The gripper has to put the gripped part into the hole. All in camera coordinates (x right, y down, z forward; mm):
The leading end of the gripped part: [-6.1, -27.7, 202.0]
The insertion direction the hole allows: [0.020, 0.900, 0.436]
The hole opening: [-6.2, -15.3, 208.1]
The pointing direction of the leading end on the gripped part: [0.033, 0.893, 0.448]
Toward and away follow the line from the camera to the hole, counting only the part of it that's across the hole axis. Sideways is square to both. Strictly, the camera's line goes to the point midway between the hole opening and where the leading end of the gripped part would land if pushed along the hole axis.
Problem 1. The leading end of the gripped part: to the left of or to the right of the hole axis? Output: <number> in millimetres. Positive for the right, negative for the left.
0

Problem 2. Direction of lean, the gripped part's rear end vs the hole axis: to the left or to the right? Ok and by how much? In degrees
1° left

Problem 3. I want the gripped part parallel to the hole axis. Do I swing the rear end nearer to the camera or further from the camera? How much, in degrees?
1° further
